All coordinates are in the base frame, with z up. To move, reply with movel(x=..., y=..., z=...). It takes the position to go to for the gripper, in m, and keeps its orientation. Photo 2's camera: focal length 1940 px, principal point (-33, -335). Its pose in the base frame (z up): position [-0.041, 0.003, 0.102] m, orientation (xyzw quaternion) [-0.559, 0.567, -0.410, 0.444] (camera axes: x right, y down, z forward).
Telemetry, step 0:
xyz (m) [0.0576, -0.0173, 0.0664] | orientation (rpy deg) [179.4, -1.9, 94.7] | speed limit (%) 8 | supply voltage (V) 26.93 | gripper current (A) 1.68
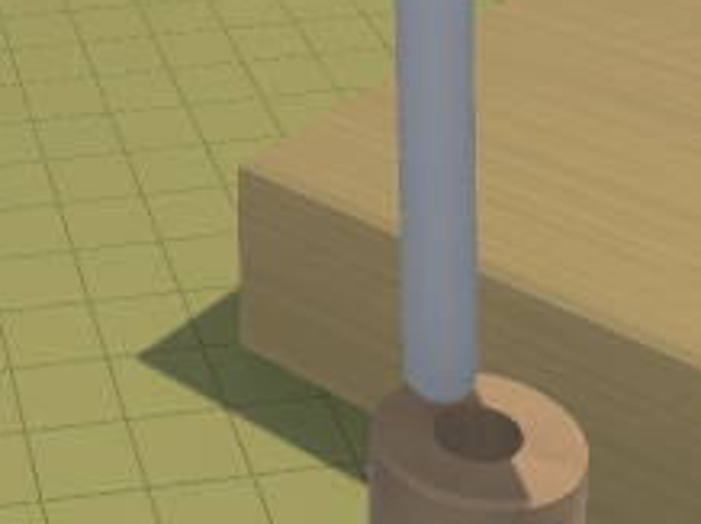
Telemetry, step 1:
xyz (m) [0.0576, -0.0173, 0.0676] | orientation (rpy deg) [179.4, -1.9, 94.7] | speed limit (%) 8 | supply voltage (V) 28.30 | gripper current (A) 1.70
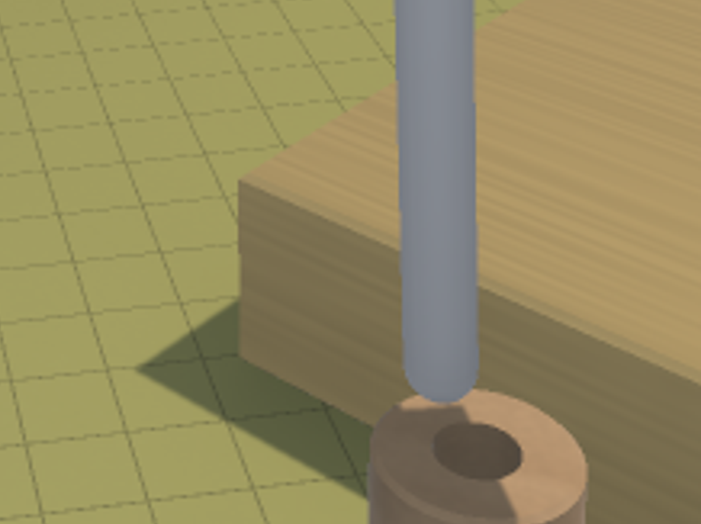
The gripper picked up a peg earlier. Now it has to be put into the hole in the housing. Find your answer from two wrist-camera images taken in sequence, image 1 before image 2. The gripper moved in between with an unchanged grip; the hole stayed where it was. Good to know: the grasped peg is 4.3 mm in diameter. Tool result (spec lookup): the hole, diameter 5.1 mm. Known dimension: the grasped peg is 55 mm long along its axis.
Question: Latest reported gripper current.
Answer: 1.70 A
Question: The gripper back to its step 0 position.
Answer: movel(x=0.0576, y=-0.0173, z=0.0664)
